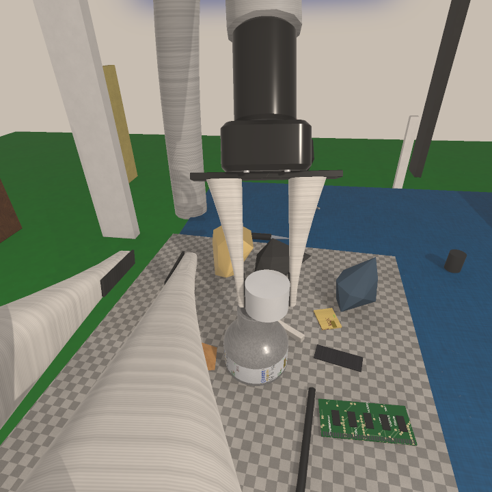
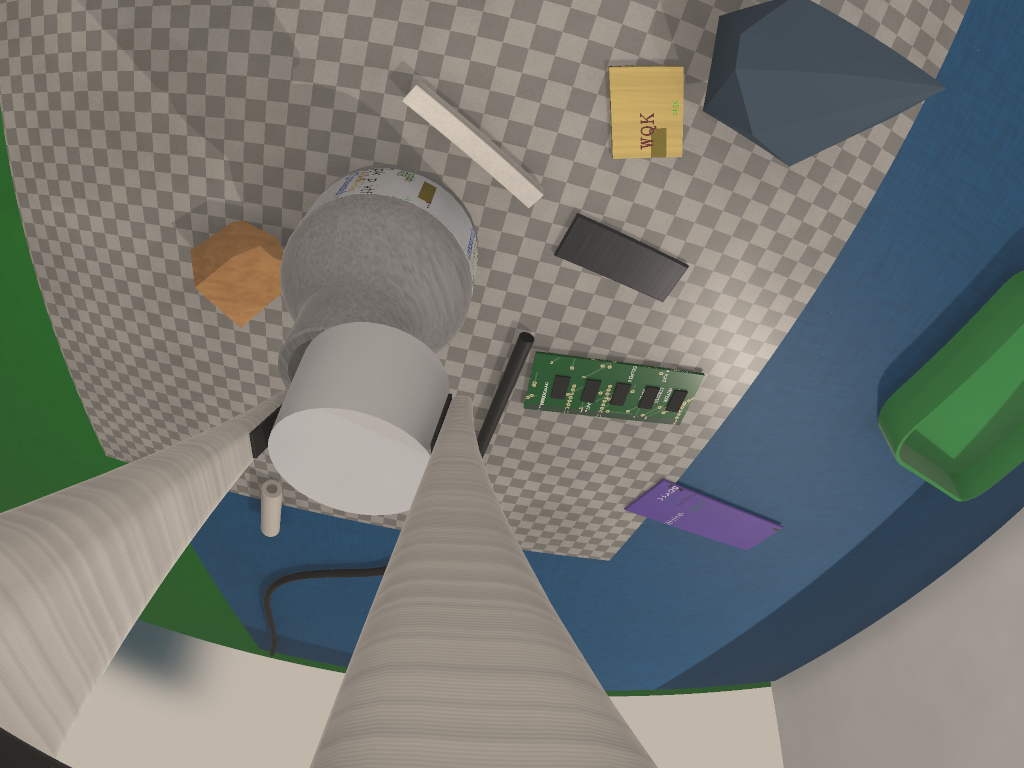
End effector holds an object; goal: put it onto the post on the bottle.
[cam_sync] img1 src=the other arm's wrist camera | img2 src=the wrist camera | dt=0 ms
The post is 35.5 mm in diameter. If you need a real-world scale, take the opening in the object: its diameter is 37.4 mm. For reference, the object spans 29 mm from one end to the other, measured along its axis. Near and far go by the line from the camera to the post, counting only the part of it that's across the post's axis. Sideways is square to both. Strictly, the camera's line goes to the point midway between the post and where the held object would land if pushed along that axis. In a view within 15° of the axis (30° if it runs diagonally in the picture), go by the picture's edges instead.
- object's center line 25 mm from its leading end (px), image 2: (354, 455)
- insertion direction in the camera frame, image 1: [0.02, 0.84, 0.54]
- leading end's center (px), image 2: (374, 381)
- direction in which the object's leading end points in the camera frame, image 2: [0.02, -0.70, 0.72]
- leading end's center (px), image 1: (266, 306)
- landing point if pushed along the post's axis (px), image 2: (374, 381)
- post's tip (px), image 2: (337, 379)
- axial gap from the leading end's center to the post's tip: 0.3 mm
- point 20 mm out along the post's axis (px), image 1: (255, 291)
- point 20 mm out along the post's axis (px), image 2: (318, 435)
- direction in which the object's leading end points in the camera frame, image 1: [0.01, 0.84, 0.54]
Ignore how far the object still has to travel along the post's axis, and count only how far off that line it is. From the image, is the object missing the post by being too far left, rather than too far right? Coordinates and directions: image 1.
No
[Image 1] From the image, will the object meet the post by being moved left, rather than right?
Yes
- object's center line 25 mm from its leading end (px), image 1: (267, 286)
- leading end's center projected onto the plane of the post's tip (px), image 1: (266, 307)
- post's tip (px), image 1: (255, 307)
